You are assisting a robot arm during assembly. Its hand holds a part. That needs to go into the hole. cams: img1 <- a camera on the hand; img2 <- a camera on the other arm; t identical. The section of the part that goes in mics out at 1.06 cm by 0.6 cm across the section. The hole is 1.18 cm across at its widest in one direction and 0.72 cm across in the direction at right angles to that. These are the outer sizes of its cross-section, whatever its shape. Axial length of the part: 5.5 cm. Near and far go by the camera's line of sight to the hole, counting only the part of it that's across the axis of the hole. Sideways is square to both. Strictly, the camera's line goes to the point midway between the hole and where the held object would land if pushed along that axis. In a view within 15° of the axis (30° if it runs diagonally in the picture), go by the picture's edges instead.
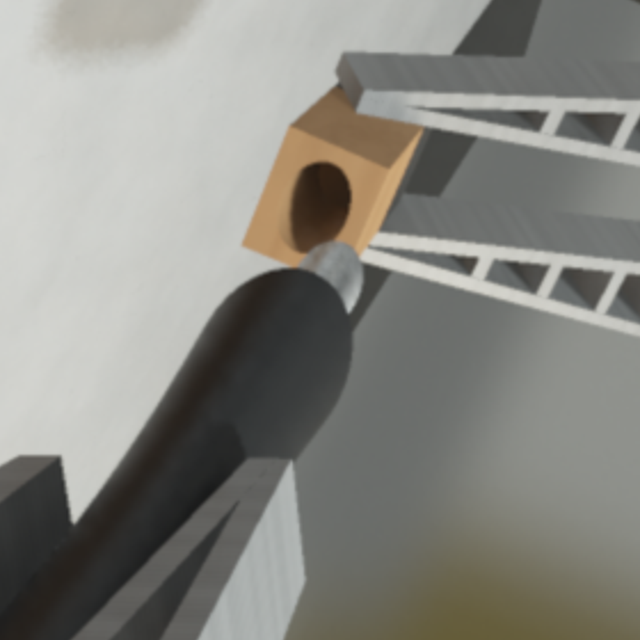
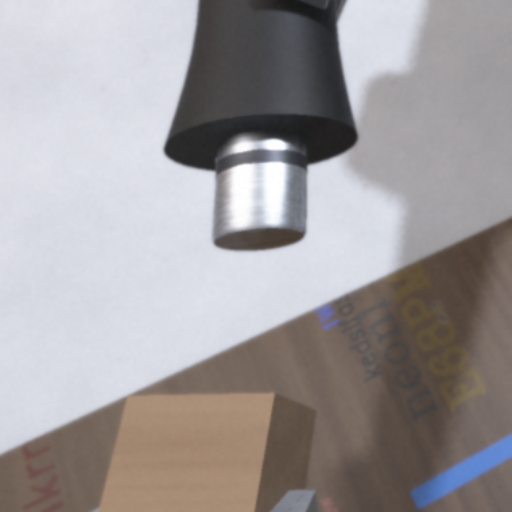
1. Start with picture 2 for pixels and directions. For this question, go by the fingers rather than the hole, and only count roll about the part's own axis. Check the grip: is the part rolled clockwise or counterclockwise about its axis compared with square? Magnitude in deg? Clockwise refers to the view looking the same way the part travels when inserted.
29 degrees clockwise
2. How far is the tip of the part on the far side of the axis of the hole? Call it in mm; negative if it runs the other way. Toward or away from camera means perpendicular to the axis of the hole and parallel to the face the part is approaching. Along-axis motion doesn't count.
-7.5
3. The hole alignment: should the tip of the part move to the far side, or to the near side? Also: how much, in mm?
7.5 mm to the far side
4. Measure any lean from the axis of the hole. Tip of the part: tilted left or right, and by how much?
Right by 7°
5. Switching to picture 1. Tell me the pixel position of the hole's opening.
[314, 208]
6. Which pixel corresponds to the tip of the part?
[328, 282]
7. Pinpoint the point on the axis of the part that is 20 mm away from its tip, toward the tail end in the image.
[229, 429]
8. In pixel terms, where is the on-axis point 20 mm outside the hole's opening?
[236, 296]
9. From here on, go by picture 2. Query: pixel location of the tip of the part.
[259, 239]
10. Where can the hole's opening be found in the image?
[228, 403]
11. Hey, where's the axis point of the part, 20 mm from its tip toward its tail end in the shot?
[264, 96]
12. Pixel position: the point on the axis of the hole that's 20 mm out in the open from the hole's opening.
[259, 244]
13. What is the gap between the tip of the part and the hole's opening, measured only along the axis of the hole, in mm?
17.7
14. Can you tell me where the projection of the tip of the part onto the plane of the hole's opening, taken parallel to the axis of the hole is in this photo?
[229, 391]
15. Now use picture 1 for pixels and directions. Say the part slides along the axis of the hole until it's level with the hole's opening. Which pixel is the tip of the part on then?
[384, 206]
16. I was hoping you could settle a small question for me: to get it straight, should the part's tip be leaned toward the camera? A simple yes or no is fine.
No
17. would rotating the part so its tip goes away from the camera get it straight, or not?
yes
